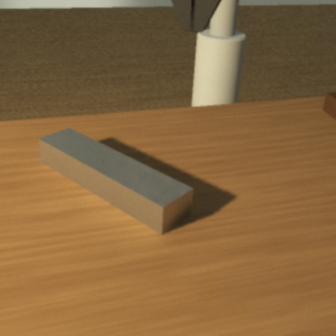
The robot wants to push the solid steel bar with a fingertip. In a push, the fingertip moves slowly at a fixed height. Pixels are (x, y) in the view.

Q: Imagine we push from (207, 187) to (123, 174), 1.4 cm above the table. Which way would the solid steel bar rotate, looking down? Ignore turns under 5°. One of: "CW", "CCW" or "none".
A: CW
